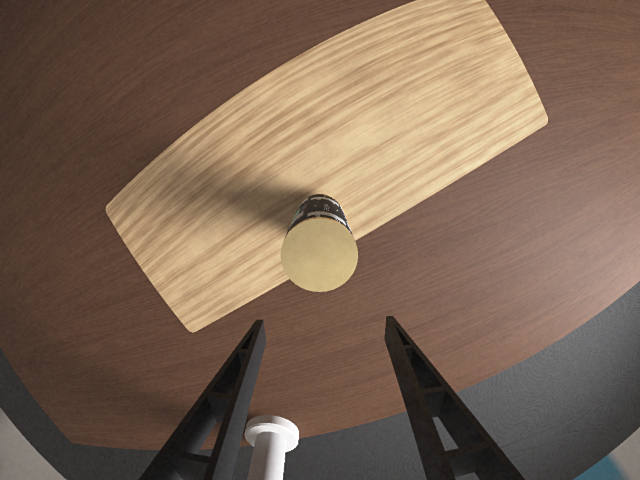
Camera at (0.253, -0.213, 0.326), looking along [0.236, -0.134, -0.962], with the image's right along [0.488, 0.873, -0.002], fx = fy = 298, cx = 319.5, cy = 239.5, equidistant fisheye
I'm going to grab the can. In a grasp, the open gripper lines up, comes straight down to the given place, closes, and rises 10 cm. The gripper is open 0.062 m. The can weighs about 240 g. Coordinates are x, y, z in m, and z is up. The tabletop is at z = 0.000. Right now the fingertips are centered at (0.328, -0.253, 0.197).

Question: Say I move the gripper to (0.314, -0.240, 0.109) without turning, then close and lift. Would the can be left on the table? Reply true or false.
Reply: true

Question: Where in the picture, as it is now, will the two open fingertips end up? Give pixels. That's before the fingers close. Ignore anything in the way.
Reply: (288, 247) and (369, 245)

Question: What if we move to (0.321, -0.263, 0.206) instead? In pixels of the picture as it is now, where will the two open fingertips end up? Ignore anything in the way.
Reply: (237, 339) and (363, 338)

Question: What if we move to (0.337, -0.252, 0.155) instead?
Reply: (284, 306) and (379, 303)
